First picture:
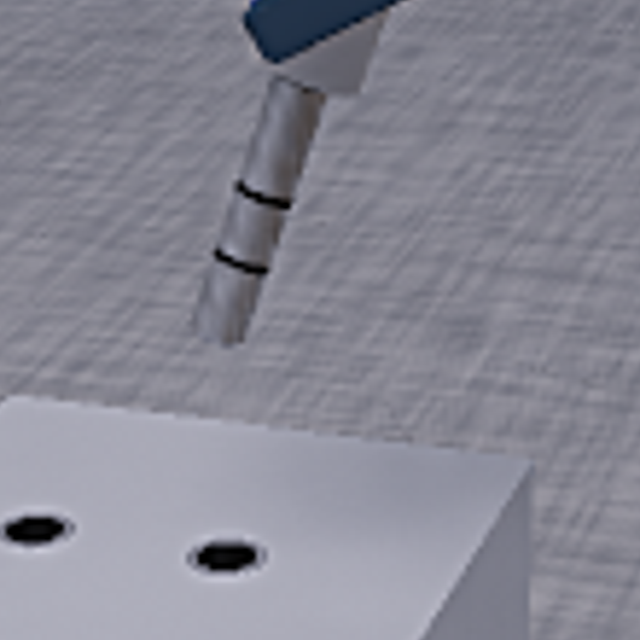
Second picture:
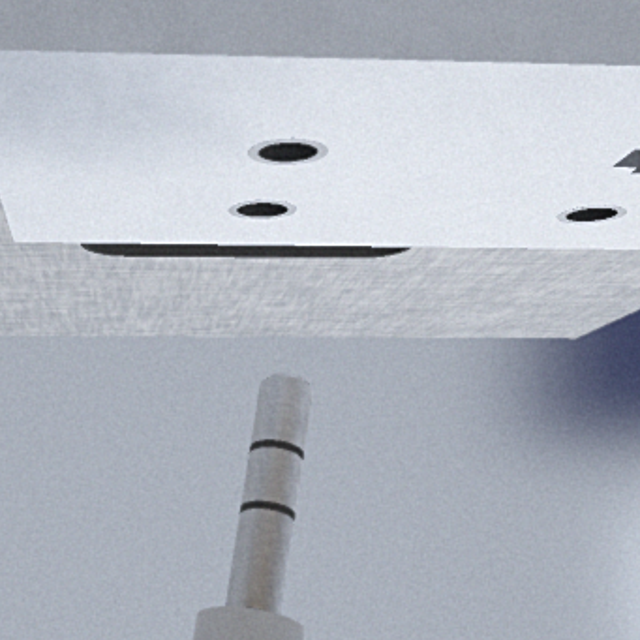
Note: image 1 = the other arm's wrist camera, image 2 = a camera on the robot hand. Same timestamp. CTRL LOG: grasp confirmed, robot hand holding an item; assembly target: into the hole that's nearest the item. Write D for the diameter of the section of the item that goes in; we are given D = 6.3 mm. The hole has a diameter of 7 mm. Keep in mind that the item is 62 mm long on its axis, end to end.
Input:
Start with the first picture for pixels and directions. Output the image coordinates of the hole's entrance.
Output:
(226, 557)

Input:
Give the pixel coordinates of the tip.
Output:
(215, 339)

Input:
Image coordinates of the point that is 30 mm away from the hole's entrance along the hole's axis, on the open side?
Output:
(215, 308)

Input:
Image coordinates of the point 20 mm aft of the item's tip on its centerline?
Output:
(273, 164)

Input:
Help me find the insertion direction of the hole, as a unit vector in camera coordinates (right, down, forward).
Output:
[0.03, 0.82, 0.58]

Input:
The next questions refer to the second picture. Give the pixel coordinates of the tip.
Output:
(287, 381)

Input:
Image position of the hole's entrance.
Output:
(287, 152)

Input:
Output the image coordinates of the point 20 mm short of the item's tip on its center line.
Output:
(263, 539)

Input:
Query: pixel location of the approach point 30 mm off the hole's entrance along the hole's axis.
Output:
(288, 412)

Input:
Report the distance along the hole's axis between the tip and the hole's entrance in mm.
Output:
26.4 mm

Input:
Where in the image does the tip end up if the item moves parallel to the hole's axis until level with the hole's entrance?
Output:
(286, 152)

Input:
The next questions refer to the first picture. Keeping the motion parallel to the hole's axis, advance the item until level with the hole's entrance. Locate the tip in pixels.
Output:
(224, 556)

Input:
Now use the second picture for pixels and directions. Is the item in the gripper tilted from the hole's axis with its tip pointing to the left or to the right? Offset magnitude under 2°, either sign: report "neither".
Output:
Right

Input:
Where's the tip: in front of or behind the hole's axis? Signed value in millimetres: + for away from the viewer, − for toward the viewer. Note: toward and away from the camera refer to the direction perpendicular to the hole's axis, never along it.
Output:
0.2

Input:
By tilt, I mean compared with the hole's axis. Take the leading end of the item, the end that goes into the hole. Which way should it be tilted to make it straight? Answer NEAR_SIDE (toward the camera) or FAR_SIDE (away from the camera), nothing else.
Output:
NEAR_SIDE

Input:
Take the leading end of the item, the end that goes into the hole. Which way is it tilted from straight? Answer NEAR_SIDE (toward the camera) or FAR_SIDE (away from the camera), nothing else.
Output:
FAR_SIDE
